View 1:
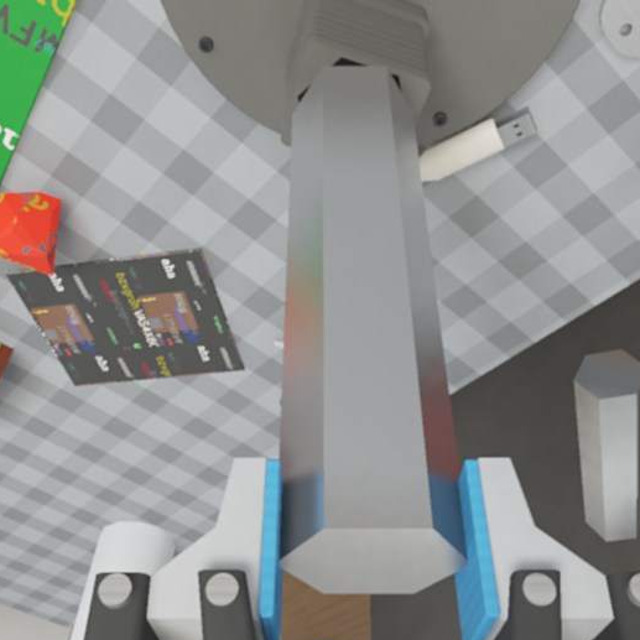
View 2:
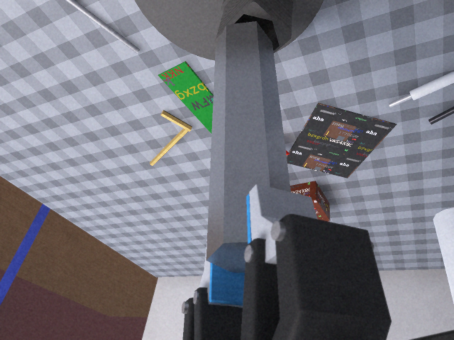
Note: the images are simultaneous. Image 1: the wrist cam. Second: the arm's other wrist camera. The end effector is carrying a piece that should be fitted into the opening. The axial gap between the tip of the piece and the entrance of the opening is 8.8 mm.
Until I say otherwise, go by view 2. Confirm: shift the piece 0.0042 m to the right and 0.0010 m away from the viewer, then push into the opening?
No. Tilt the piece's rear end 7.7° to the left, pivoting on its tip. Twist it 16.9° clockwise, as seen from its rear end. Then make that move, and slide it straight in.
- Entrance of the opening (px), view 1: [353, 114]
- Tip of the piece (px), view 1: [352, 114]
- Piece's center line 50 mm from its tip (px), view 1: [358, 248]
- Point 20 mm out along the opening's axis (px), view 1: [352, 151]
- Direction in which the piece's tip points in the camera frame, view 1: [0.00, -0.80, 0.60]
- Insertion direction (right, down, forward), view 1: [0.04, -0.72, 0.70]
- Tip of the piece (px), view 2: [243, 45]
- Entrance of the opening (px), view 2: [252, 39]
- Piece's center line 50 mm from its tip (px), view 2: [246, 109]
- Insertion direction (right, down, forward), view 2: [0.13, -0.79, 0.60]
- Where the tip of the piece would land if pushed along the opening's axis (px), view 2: [245, 36]
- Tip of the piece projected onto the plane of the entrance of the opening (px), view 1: [353, 99]
